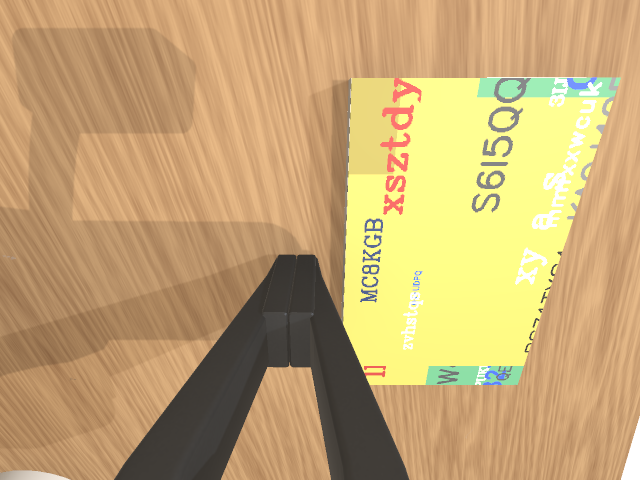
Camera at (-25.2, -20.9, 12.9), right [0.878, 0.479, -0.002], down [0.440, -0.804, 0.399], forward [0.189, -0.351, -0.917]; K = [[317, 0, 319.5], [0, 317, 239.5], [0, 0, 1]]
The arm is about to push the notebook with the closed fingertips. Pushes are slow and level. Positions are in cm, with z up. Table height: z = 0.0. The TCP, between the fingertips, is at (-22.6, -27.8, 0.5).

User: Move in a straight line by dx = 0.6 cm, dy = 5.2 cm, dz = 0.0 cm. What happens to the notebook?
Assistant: It slides, and turns clockwise by about 15° (seen from above).

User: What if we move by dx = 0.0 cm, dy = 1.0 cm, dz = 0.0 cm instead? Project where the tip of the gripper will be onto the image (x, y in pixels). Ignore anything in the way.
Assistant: (307, 259)
